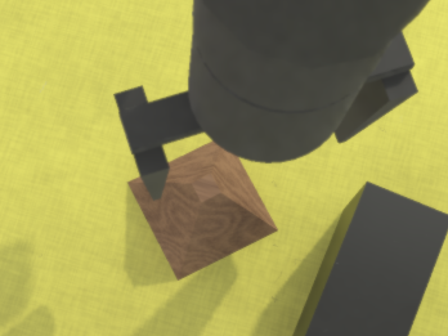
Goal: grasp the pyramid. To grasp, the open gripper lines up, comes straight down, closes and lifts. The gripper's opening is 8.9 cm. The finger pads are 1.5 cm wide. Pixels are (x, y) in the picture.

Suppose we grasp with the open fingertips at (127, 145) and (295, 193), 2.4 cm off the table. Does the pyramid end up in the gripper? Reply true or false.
false
